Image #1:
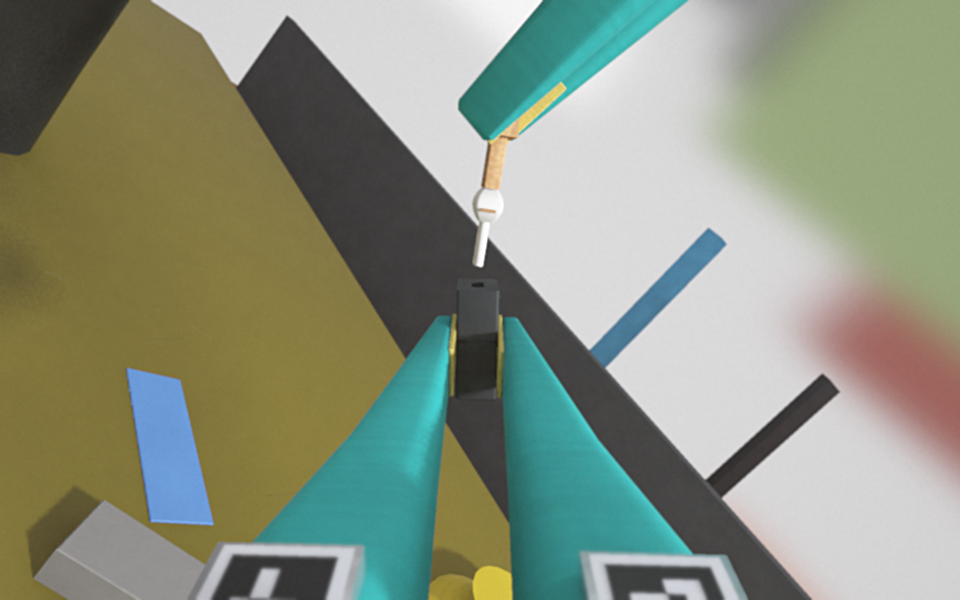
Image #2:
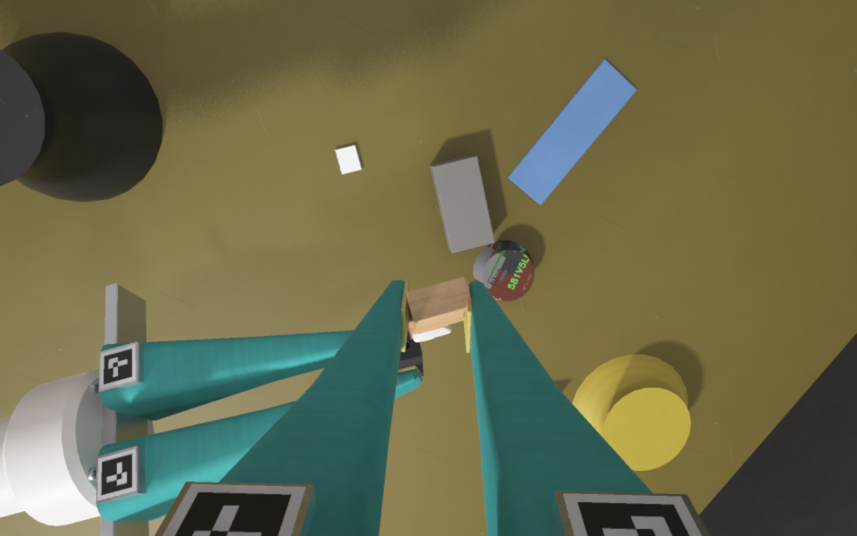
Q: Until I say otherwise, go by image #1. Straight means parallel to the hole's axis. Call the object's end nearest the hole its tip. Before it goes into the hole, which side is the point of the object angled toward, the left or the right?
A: It's angled toward the left.

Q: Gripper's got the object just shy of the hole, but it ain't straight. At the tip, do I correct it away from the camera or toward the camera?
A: Away

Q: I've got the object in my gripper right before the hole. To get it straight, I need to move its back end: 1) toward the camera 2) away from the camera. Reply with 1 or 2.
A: 1

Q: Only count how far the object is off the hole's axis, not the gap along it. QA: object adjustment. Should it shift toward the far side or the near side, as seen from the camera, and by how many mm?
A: Near side, 10.8 mm

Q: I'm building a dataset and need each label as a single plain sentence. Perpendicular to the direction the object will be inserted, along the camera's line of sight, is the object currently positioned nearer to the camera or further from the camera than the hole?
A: It is positioned further from the camera.

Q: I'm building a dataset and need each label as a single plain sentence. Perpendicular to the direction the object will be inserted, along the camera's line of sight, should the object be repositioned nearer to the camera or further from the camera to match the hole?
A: It should be repositioned nearer to the camera.
